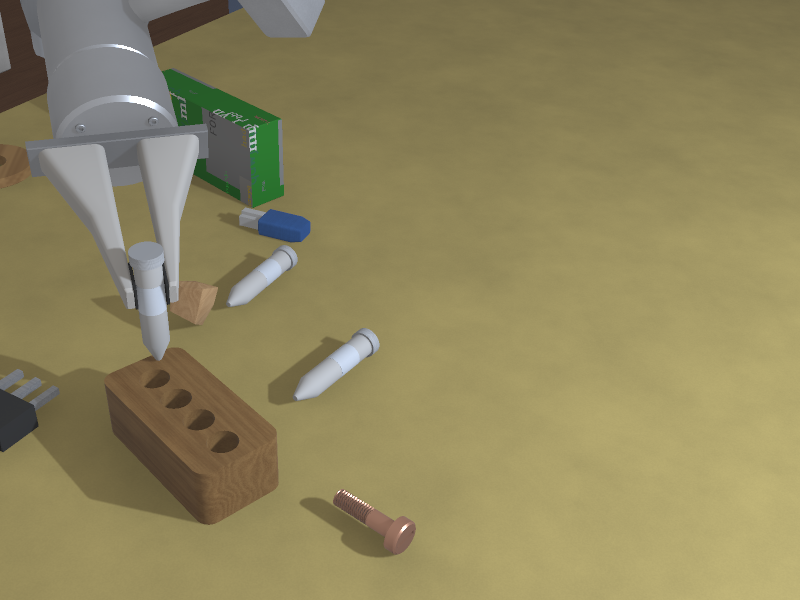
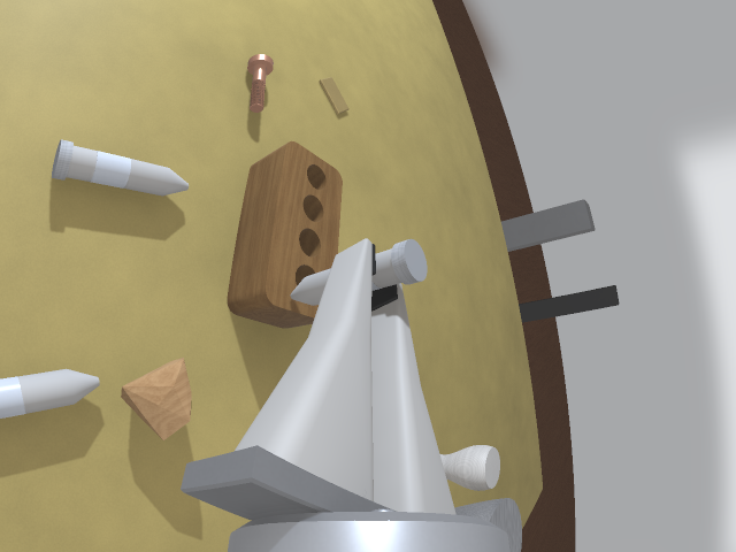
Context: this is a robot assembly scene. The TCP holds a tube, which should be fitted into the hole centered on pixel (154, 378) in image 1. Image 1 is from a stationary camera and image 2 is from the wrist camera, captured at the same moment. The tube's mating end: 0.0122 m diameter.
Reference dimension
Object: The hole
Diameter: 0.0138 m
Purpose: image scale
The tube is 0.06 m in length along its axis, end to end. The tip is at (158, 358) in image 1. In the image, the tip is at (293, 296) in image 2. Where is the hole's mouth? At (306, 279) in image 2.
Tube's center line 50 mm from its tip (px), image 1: (148, 269)
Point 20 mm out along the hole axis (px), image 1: (149, 343)
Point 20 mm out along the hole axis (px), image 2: (340, 270)
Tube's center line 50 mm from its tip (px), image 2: (391, 267)
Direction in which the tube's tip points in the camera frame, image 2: [-0.79, 0.23, 0.56]
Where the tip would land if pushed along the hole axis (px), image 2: (290, 296)
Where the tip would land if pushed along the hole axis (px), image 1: (159, 361)
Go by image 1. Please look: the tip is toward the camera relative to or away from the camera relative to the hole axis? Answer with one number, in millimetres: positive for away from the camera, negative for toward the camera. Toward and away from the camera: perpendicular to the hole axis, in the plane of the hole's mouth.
12.8
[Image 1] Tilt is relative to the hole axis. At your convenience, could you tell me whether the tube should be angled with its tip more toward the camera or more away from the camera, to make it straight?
Toward
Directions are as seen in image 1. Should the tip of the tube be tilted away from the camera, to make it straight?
No
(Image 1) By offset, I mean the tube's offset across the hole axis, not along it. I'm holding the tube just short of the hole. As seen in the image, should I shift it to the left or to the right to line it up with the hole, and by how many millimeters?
To the left, 3.0 mm
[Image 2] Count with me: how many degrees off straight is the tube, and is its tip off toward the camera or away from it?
2 degrees, toward the camera.
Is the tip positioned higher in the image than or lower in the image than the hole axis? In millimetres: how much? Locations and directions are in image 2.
Lower, 5.3 mm
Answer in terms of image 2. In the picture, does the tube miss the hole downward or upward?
It misses downward in the picture.
